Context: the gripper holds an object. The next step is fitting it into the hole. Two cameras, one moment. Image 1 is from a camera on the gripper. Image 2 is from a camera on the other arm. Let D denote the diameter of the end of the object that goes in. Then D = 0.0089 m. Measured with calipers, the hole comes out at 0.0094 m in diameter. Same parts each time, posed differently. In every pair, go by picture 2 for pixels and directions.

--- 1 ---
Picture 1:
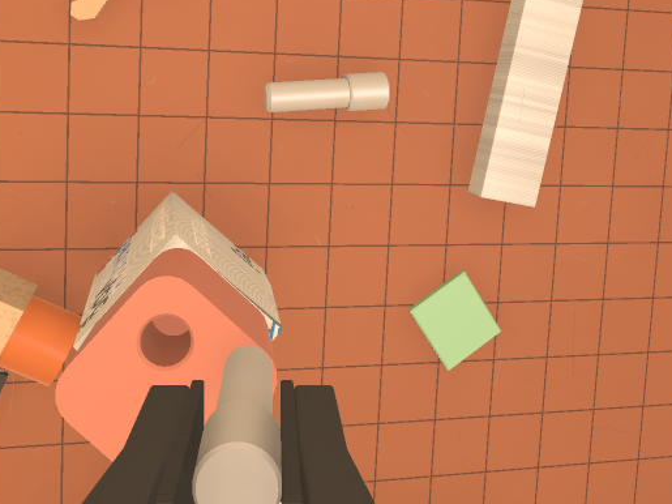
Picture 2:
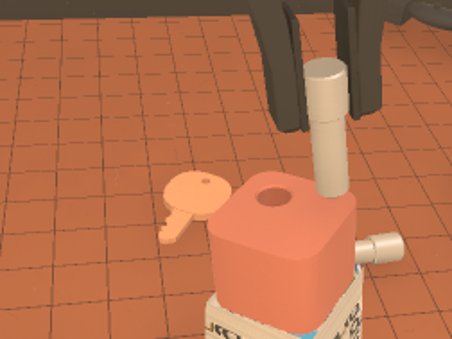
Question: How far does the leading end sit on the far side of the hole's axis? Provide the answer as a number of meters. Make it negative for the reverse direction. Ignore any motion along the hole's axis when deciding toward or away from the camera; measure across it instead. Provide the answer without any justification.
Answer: -0.0006
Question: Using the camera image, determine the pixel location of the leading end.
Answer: (332, 191)
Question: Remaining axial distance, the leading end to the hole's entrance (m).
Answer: 0.0012 m

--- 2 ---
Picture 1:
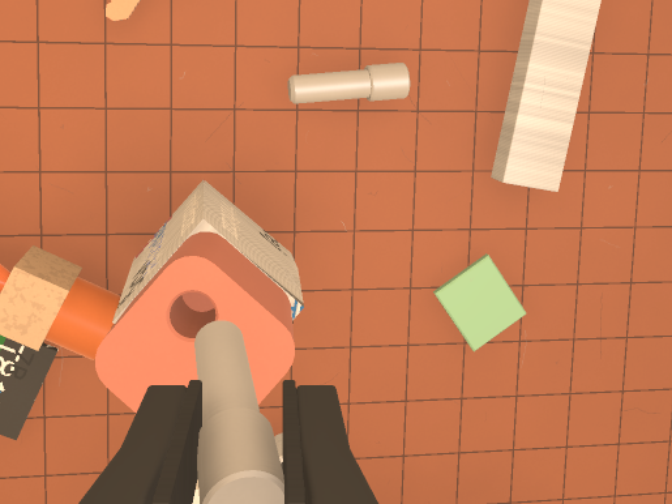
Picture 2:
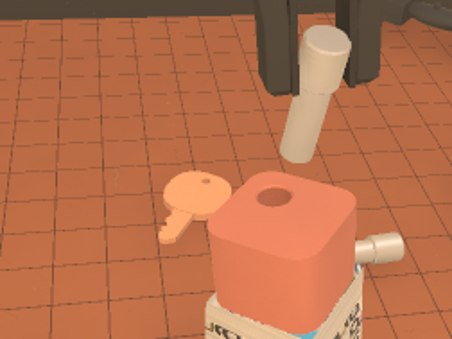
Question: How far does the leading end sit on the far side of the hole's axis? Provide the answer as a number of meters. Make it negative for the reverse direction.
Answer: 0.0011
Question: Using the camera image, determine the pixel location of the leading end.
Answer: (295, 154)
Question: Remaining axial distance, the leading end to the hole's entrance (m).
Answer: 0.0119 m
